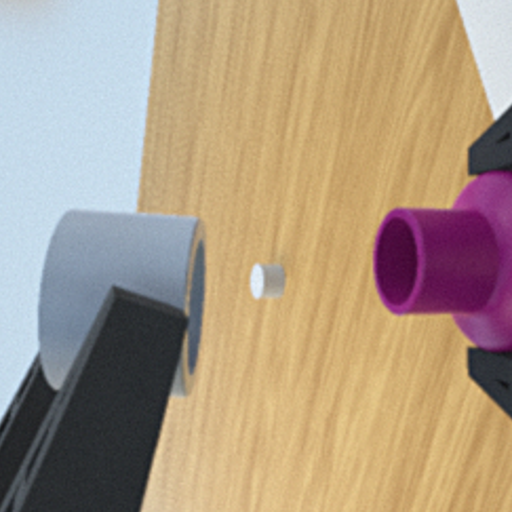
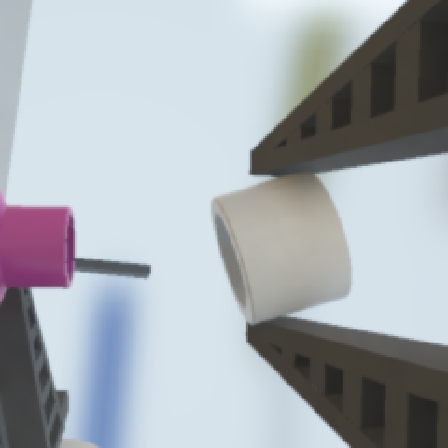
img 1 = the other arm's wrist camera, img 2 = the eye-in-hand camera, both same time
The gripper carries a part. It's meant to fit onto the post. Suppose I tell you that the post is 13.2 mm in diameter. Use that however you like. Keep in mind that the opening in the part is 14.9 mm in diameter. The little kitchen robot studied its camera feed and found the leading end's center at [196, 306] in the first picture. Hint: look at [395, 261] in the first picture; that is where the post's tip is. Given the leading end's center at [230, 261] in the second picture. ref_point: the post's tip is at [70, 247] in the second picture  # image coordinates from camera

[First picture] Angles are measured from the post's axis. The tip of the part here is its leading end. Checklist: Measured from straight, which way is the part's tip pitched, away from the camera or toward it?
The tip is pitched 17° toward the camera.
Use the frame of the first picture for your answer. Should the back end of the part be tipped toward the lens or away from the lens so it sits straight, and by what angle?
Toward the lens, 17°
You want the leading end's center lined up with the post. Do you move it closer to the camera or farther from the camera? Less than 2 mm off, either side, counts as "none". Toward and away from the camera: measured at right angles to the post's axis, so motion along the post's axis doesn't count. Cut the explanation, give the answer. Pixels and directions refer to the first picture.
none
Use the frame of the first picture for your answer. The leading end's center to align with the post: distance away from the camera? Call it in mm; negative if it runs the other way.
0
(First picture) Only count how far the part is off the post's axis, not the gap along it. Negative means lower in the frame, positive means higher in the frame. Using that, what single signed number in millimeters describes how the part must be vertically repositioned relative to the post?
+5 mm
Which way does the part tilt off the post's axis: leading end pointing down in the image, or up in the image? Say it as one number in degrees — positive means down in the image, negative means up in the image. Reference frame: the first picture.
+4
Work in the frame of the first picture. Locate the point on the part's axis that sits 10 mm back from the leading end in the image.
[105, 300]
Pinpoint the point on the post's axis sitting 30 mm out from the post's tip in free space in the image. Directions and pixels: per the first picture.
[144, 261]
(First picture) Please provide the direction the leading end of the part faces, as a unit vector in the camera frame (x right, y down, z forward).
[1.00, 0.07, 0.02]
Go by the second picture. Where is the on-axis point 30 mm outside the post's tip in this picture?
[261, 250]
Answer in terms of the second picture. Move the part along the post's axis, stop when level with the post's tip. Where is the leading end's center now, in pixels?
[66, 258]
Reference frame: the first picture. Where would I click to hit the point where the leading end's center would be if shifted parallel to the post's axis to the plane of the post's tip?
[397, 302]
